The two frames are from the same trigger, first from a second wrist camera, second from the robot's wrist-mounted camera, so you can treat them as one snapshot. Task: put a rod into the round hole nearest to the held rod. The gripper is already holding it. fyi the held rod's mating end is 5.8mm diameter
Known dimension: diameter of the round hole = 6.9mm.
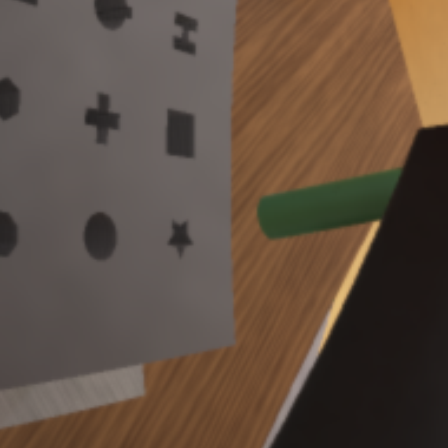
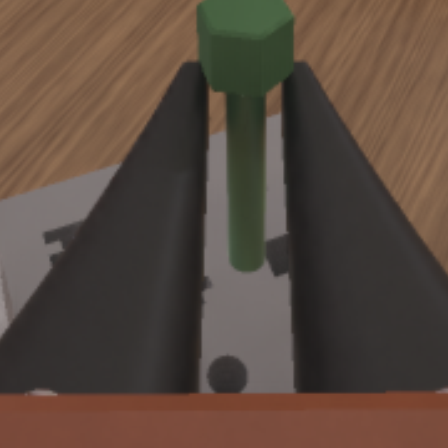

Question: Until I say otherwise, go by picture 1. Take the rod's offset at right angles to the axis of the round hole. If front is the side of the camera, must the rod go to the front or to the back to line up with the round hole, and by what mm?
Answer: To the front, 3.2 mm.
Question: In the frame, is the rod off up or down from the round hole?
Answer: up
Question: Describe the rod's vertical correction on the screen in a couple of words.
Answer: Move it down
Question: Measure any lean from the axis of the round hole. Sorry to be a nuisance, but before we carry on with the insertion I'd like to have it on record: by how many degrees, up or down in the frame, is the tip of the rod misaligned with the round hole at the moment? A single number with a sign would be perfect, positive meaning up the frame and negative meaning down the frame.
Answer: -9°
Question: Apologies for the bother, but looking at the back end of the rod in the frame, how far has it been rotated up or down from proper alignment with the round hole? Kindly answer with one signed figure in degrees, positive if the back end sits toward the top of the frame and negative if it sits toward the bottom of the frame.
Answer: +9°
